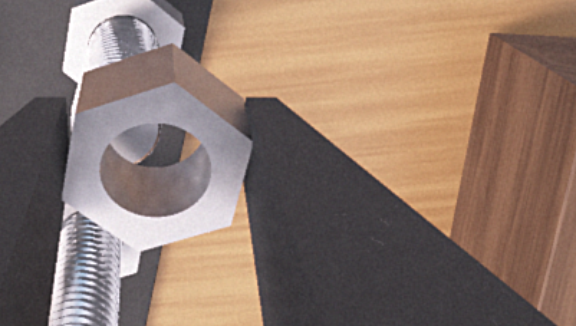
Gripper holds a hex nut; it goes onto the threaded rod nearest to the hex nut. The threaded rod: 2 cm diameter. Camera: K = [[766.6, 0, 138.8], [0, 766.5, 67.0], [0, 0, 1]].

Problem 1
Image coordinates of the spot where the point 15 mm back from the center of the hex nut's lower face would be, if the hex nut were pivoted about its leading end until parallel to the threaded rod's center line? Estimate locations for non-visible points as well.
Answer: (156, 155)
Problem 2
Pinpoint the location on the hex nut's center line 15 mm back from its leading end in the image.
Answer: (155, 165)
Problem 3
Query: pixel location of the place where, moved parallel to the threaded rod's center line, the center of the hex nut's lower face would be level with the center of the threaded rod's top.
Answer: (154, 111)
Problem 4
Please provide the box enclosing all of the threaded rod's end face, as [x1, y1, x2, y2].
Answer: [73, 87, 158, 166]
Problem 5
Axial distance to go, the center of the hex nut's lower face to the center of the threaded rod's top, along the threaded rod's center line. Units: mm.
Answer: 7 mm
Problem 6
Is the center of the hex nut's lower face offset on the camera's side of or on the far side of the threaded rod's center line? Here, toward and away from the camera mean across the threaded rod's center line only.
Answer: camera's side
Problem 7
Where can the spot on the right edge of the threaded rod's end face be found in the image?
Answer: (158, 128)
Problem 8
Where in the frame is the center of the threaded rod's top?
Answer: (115, 127)
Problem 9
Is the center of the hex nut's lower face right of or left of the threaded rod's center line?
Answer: right
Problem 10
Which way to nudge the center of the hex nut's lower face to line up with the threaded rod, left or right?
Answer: left
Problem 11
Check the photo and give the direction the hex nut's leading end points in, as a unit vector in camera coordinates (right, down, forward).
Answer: [0.02, -0.43, 0.90]
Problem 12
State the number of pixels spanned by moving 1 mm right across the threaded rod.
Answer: 4.7
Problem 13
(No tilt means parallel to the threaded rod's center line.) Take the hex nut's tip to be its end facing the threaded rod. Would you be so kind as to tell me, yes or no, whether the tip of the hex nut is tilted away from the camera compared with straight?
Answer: No
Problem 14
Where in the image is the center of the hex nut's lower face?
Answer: (155, 124)
